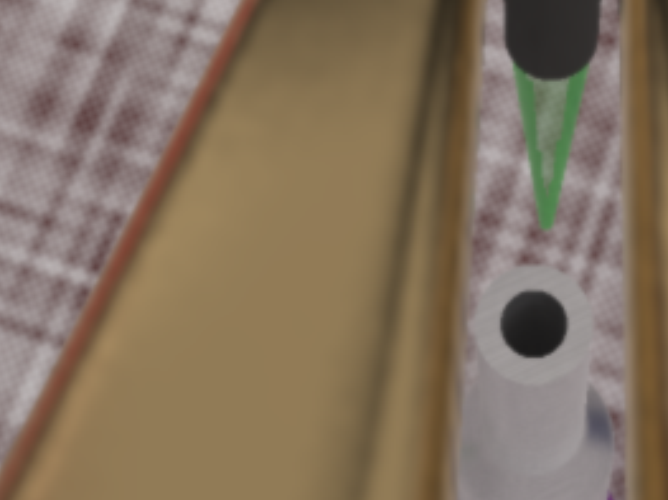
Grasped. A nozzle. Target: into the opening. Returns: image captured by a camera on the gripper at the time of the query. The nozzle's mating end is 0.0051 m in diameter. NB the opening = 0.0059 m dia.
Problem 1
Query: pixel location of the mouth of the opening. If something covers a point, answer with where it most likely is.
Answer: (533, 323)

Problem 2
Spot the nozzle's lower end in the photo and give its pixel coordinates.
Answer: (546, 223)

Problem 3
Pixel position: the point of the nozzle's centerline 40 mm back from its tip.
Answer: (551, 20)

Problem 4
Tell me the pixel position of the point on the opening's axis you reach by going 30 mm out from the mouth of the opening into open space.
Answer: (534, 219)

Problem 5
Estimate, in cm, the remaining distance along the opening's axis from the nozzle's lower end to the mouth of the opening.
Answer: Can't tell exactly when looking along the axis: about 2.8 to 4.9 cm. A side view would settle it.

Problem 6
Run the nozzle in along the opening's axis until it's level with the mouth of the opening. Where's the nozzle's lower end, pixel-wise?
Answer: (543, 334)

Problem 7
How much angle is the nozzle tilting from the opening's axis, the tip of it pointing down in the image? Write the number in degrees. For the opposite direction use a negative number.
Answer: 0

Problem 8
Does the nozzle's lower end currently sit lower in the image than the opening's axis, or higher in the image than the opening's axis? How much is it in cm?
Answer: lower, 0.1 cm

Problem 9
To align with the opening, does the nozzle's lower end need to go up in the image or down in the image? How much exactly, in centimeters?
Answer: up, 0.1 cm
